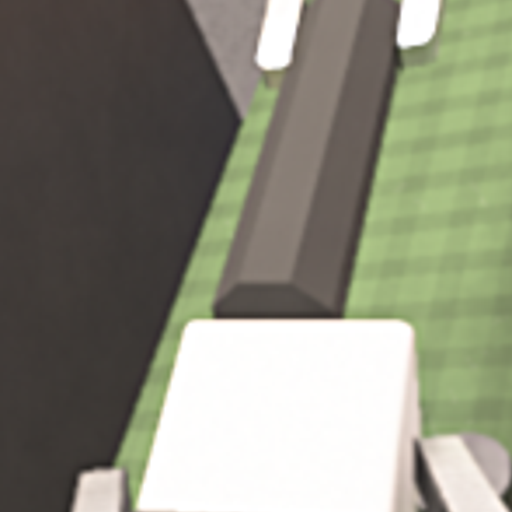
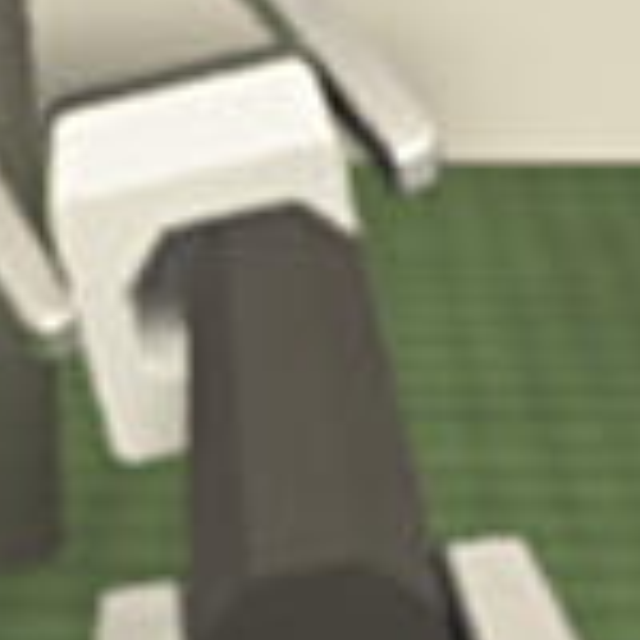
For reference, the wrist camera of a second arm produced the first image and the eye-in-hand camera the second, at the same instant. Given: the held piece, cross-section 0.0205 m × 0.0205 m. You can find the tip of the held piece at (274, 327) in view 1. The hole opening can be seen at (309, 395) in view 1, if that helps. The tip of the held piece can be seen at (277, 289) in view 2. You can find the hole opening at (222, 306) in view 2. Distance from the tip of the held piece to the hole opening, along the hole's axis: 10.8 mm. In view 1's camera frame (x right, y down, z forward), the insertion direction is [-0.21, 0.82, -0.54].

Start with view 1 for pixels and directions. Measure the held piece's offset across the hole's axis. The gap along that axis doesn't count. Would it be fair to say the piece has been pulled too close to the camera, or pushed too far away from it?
pulled

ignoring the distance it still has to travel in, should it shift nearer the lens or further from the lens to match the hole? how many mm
further from the lens, 3 mm
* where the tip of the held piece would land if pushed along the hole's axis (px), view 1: (263, 376)
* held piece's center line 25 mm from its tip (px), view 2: (288, 376)

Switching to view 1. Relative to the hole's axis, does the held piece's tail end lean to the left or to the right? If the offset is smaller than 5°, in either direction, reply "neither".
neither

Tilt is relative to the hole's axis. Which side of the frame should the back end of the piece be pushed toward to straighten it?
Left
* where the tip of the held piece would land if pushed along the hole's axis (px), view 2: (270, 258)
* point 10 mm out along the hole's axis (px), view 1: (317, 349)
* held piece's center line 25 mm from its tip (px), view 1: (301, 224)
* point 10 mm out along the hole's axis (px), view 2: (227, 336)

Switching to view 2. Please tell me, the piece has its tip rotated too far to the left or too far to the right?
Too far to the right.

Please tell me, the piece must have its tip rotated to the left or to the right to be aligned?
To the left.
